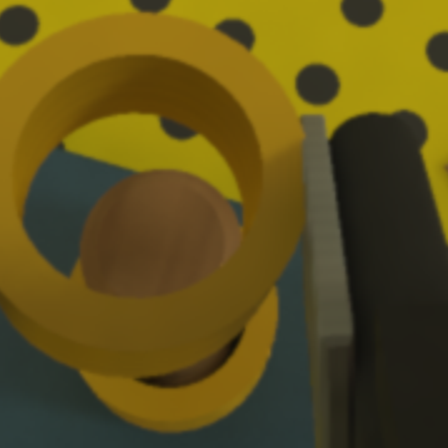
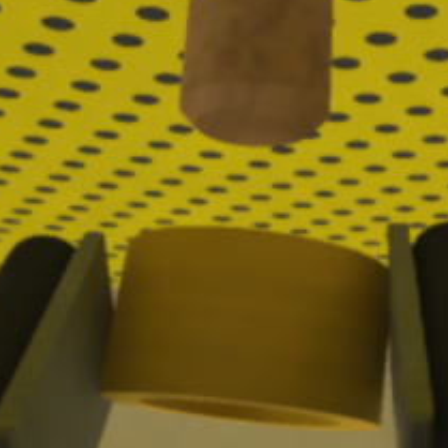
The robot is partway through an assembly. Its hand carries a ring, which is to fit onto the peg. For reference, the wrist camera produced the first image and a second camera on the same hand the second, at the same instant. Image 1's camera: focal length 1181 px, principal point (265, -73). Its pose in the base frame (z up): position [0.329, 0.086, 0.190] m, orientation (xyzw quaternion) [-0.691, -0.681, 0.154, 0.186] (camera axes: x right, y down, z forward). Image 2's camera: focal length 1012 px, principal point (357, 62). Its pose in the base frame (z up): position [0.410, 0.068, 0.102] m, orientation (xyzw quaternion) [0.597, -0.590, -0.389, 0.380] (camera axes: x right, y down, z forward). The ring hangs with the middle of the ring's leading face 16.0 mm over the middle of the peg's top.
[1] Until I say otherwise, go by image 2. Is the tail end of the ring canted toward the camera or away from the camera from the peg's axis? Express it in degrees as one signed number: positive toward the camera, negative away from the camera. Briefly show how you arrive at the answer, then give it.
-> If it were straight, the ring would be seen about 77° from end-on
It's seen about 78° from end-on
Its tail end leans 78 - 77 = 1° away from the camera, so its leading end points toward the camera
=> -1

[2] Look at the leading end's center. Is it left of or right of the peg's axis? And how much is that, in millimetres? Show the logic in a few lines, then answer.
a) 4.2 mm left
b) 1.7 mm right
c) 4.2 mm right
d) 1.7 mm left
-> Leading end at (261, 261), peg at (253, 127)
Gap along the axis ≈ 16.0 mm
Pushed straight on, it lands at (269, 124)
Its miss has a component of 15.1 px right
Scale that way ≈ 8.64 px/mm
Offset = 15.1 / 8.64 = 1.7 mm
=> b

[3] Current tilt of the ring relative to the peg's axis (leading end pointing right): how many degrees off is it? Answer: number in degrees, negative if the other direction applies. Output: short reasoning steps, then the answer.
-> Leading end at (261, 261)
10 mm back along its center line: (248, 355)
If it were straight, that would be at (256, 356)
The difference has a component of 8.0 px left
At about 9.55 px/mm, that's 8.0 / 9.55 = 0.8 mm
Its tail end leans asin(0.8 / 10) = 5° that way, so its leading end points right
=> 5

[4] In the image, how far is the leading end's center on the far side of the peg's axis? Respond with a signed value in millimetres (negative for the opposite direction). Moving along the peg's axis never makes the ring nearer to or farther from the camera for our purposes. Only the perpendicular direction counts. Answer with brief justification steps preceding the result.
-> Image 2: leading end at (261, 261), peg at (253, 127)
Image 1: leading end at (134, 217), peg at (160, 243)
Let g be the gap along the axis, d the offset away from image 2's camera, and s the offset to the right in image 2
s ≈ 1.7 mm
In image 2 it looks 14.5 mm out along the axis: 0.94 g + 0.35 d = 14.5
In image 1 it looks 2.8 mm out along the axis: 0.23 g + 0.93 d + 0.28 s = 2.8
Solving: g = 16.0 mm, d = -1.4 mm
=> -1.4
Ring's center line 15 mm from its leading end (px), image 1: (139, 172)
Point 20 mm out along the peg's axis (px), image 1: (152, 194)
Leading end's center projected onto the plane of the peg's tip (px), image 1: (142, 254)
